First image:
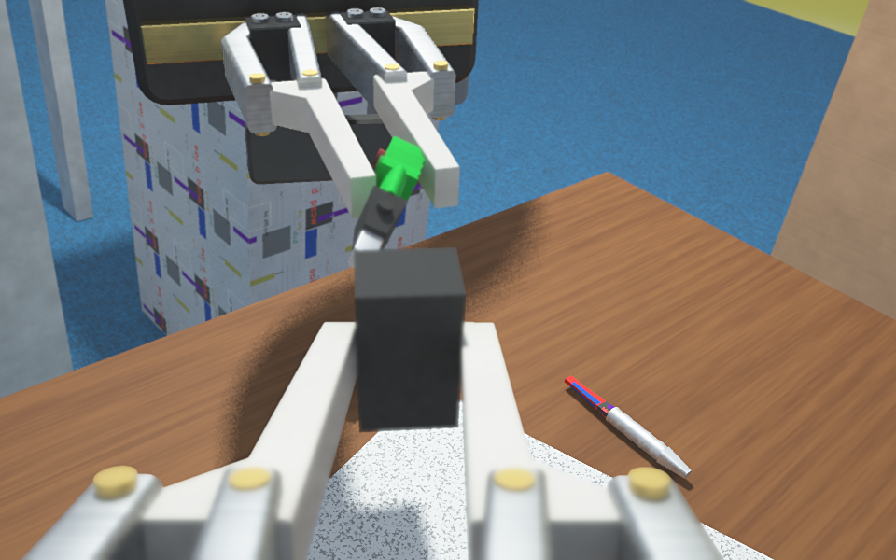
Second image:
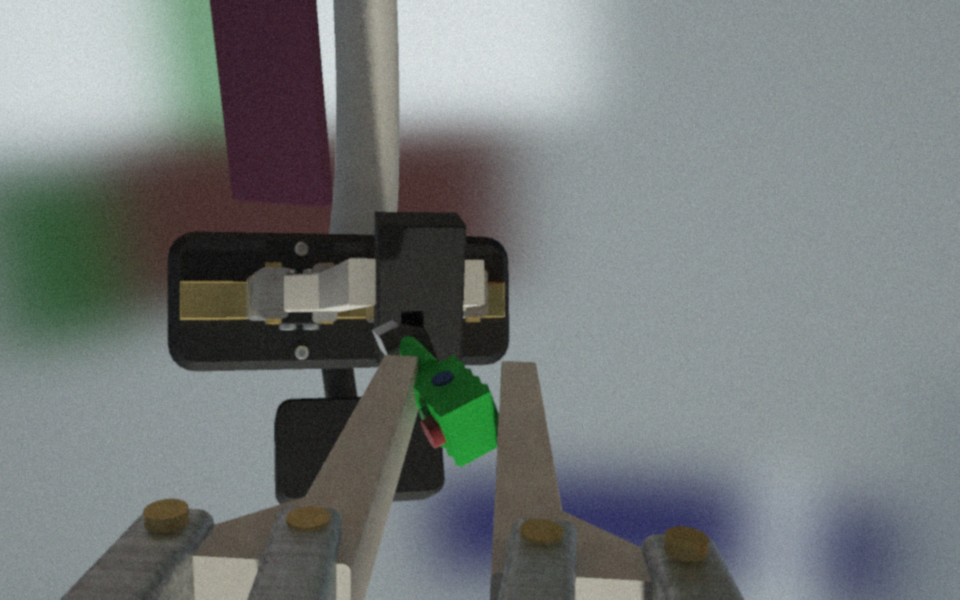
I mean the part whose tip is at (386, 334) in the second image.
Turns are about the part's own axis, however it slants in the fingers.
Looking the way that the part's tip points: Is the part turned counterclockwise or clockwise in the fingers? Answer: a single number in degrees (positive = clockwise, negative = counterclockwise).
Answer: -22
